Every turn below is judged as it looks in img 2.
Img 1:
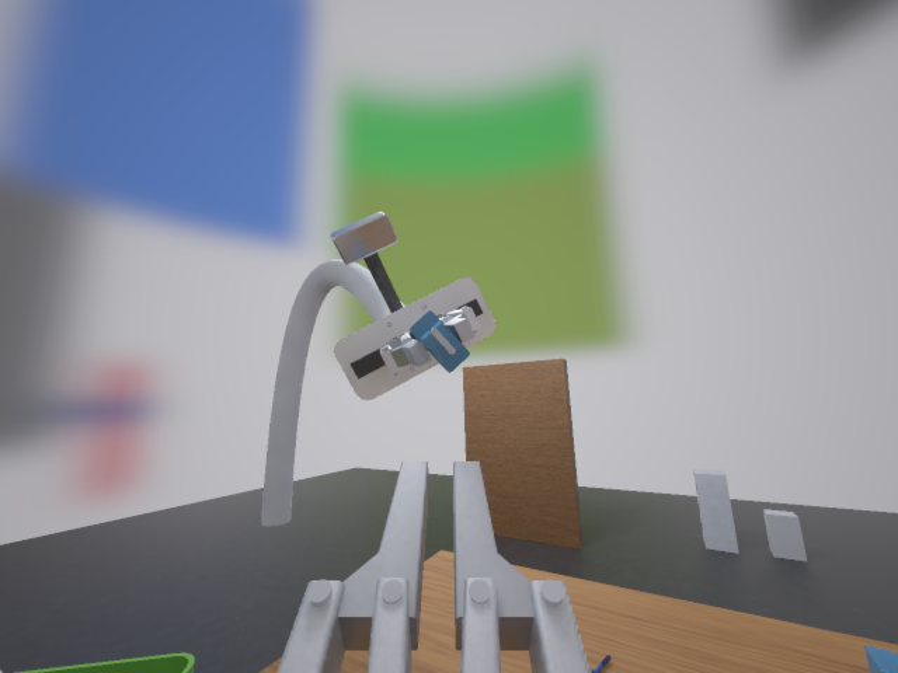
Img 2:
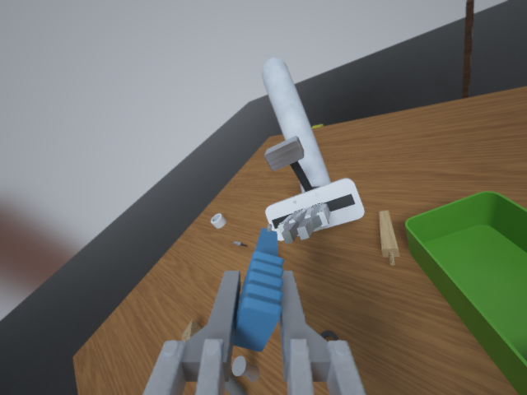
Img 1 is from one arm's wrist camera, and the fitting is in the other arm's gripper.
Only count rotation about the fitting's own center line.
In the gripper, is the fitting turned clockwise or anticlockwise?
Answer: clockwise

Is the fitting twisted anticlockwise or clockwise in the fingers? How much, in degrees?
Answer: 15° clockwise
